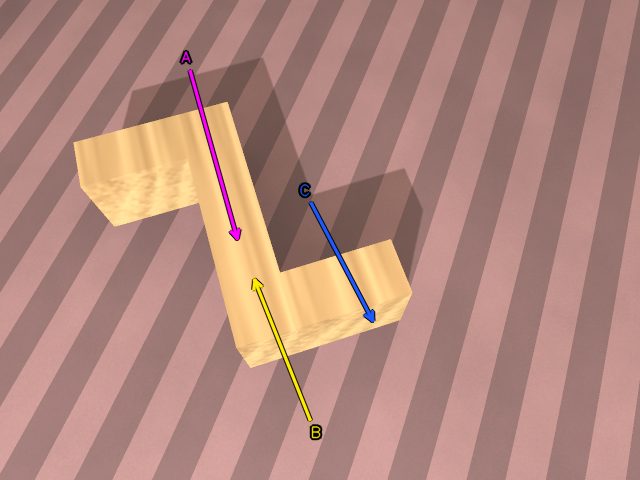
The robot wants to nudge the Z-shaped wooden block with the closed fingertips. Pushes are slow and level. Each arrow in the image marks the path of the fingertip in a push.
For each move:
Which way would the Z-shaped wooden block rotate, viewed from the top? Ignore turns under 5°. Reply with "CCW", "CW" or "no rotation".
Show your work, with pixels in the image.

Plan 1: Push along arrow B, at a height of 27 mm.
Center of mass: [238, 232]
Path: [310, 419] to [254, 280]
Looking along the push, its line passes 1 mm left of the center of mass.
That leaves almost no lever to turn it.
Answer: no rotation
